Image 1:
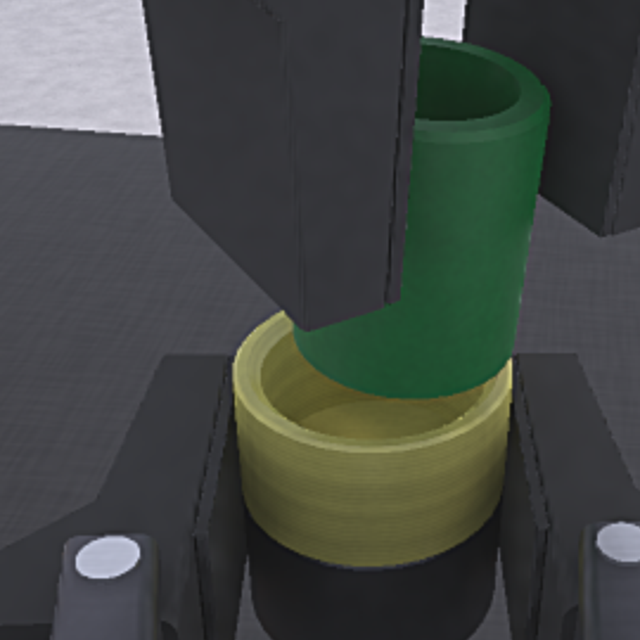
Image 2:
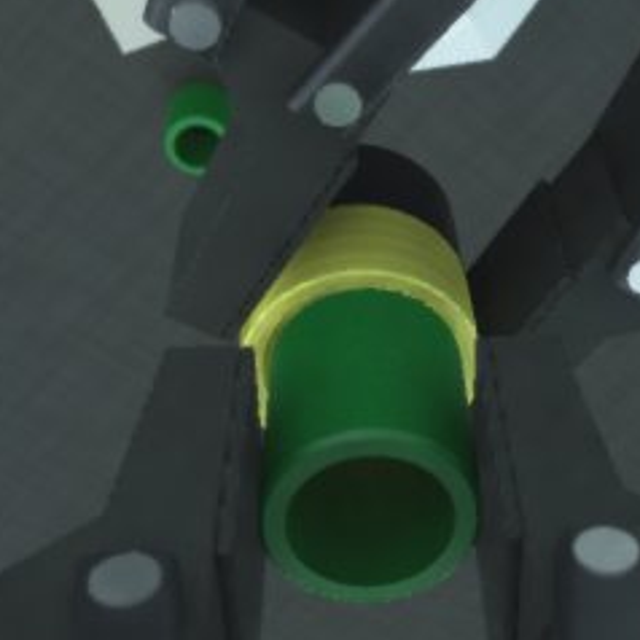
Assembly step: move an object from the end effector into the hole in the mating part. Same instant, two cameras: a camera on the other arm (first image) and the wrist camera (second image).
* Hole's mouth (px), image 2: [362, 373]
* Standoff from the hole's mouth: 6.8 mm
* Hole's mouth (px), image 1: [375, 360]
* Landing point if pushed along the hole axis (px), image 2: [364, 332]
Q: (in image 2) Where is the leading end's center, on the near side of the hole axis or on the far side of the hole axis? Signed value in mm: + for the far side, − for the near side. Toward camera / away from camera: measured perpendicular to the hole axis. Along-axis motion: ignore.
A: -5.5
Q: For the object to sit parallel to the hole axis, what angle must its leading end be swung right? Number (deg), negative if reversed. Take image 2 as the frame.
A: -1.5
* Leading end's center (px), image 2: [366, 370]
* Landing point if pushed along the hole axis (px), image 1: [404, 390]
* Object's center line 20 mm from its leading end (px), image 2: [370, 492]
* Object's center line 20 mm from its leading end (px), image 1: [422, 129]
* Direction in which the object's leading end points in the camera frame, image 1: [-0.14, 0.82, 0.56]
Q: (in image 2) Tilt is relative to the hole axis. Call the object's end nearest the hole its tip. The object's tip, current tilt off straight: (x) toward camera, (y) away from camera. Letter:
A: y
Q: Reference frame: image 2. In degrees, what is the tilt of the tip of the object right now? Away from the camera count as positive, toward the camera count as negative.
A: +3.2°
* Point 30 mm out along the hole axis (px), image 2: [376, 568]
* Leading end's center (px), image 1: [405, 330]
